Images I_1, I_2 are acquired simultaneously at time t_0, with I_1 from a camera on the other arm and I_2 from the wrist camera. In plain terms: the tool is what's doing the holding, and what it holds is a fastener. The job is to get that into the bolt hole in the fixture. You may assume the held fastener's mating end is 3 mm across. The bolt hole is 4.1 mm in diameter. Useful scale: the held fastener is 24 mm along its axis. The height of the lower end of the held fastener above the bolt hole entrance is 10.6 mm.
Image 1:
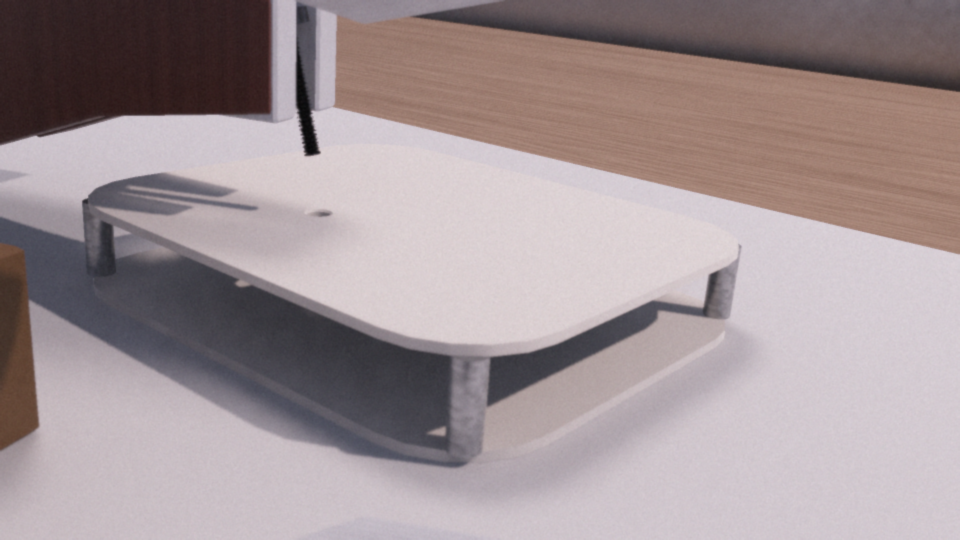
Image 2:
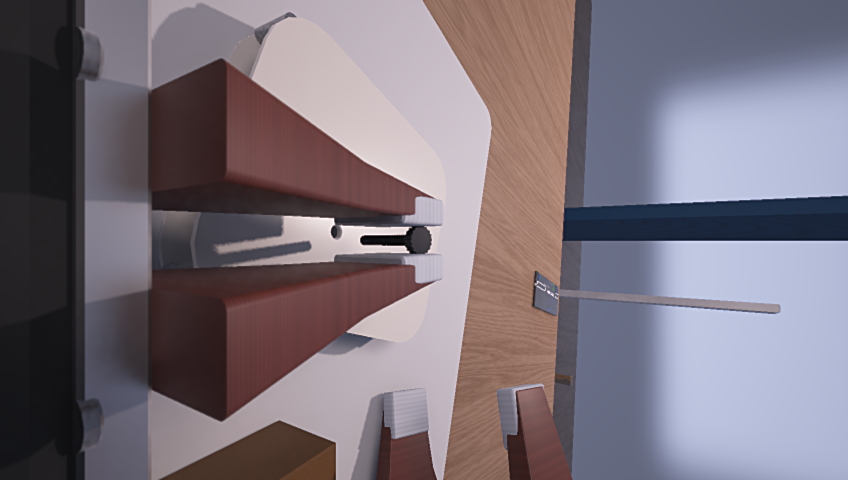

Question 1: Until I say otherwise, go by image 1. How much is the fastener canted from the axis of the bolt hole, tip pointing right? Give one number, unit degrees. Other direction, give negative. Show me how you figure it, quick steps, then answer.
Tip at (312, 155)
10 mm back along its center line: (301, 95)
If it were straight, that would be at (313, 95)
The difference has a component of 12.5 px left
At about 6.19 px/mm, that's 12.5 / 6.19 = 2.0 mm
Its rear end leans asin(2.0 / 10) = 12° that way, so its tip points right
=> 12
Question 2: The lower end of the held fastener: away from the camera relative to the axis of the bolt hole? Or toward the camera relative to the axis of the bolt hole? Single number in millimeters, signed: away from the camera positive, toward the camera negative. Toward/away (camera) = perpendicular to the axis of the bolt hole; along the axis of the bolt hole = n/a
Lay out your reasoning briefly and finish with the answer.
Image 1: tip at (312, 155), bolt hole at (318, 212)
Image 2: tip at (363, 240), bolt hole at (336, 231)
Let g be the gap along the axis, d the offset away from image 1's camera, and s the offset to the right in image 1
s ≈ -1.2 mm
In image 1 it looks 9.6 mm out along the axis: 0.96 g + 0.28 d = 9.6
In image 2 it looks 2.6 mm across the axis (down is positive): -0.89 d - 0.46 s = 2.6
Solving: g = 10.7 mm, d = -2.3 mm
=> -2.3
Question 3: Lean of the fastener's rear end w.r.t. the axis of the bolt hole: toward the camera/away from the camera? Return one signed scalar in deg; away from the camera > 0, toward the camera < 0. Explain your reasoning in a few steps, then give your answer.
If it were straight, the fastener would be seen about 77° from end-on
It's seen about 84° from end-on
Its rear end leans 84 - 77 = 7° away from the camera, so its tip points toward the camera
=> 7
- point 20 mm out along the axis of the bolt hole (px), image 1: (320, 97)
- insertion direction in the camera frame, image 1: [-0.07, 0.94, 0.33]
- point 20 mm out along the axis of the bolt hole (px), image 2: (389, 230)
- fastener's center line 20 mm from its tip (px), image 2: (411, 240)
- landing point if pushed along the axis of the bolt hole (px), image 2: (336, 240)
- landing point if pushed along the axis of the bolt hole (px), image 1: (311, 216)
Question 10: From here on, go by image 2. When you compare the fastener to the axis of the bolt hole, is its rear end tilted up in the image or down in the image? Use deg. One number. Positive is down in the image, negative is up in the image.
0
